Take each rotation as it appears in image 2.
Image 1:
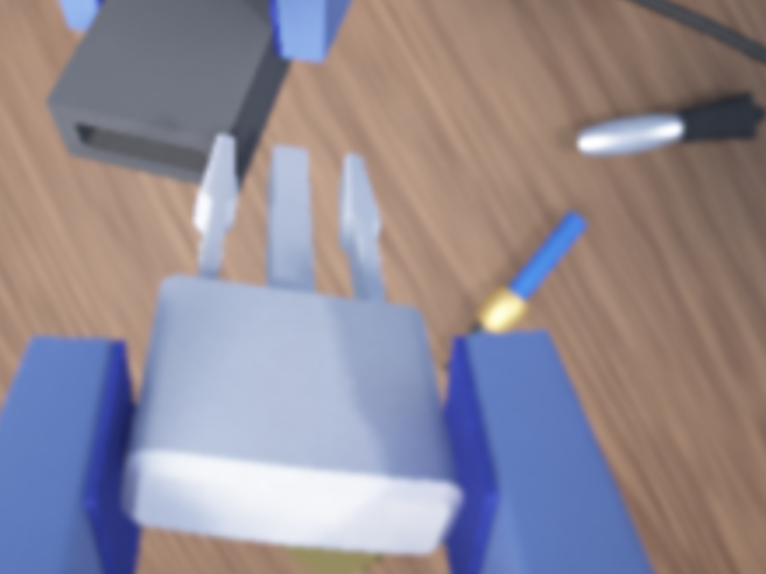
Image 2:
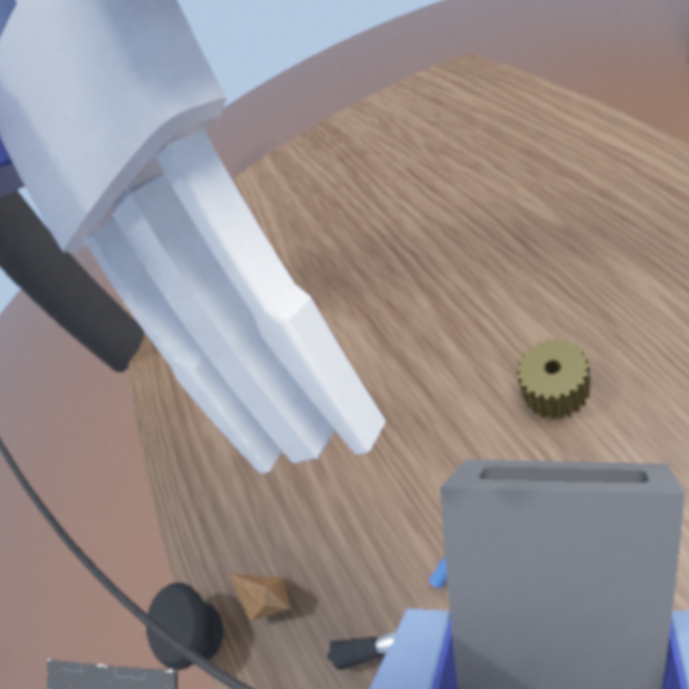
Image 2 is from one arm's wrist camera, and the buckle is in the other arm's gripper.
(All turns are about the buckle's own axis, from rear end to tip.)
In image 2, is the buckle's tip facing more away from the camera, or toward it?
away

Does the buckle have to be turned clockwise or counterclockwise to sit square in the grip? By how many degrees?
10 degrees counterclockwise

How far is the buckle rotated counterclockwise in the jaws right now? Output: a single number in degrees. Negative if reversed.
-10
